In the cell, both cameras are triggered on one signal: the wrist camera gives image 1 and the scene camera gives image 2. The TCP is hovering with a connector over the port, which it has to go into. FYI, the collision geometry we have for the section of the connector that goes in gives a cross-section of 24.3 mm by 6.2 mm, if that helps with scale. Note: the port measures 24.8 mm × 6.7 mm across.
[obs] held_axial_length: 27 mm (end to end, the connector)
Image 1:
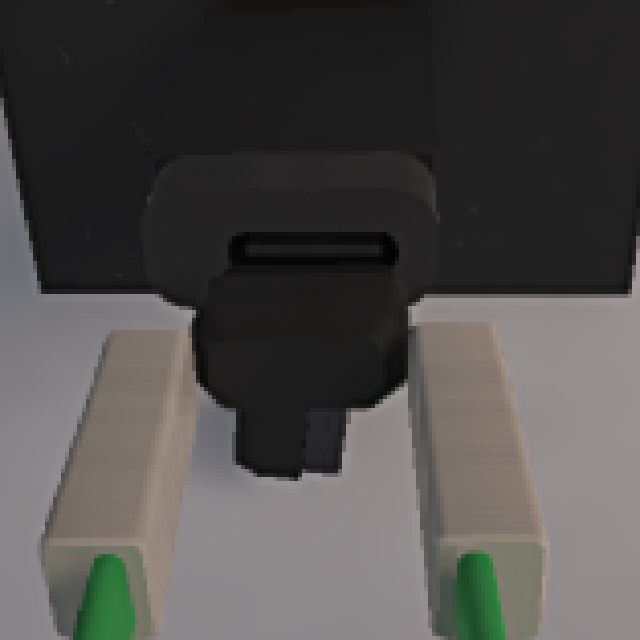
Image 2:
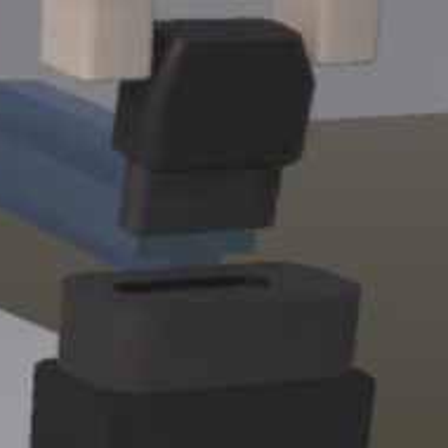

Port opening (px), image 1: (312, 252)
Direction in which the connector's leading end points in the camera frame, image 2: [-0.15, 0.85, 0.50]
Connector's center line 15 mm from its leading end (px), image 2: (212, 118)

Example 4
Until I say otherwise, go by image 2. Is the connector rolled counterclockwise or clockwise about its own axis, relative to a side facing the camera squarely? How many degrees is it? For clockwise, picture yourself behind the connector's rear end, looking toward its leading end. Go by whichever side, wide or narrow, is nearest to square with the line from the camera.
35° counterclockwise

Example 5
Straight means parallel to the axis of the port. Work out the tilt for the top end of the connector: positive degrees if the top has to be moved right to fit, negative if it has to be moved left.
-4°
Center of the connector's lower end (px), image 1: (308, 284)
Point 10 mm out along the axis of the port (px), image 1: (308, 289)
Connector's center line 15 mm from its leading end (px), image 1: (301, 330)
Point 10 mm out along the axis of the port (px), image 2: (197, 213)
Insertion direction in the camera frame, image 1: [0.11, -0.55, 0.83]
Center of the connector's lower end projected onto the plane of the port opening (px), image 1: (311, 253)
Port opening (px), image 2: (191, 284)
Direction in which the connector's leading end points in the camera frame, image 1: [0.10, -0.41, 0.90]
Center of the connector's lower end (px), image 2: (195, 224)

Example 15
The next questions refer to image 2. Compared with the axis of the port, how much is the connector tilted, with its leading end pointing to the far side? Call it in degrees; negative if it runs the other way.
8

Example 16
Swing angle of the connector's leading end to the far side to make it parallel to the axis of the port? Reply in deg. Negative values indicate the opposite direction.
-8
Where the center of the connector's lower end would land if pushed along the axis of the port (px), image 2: (191, 284)
